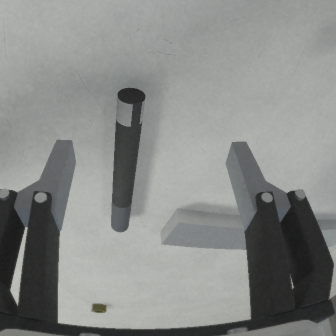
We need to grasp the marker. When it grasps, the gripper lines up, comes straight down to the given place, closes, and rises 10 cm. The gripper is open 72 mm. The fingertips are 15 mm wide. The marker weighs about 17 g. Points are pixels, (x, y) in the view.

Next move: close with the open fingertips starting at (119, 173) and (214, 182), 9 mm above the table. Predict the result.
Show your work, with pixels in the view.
Way in: a finger hits the marker at (120, 174).
Answer: A finger hits the marker on the way in.
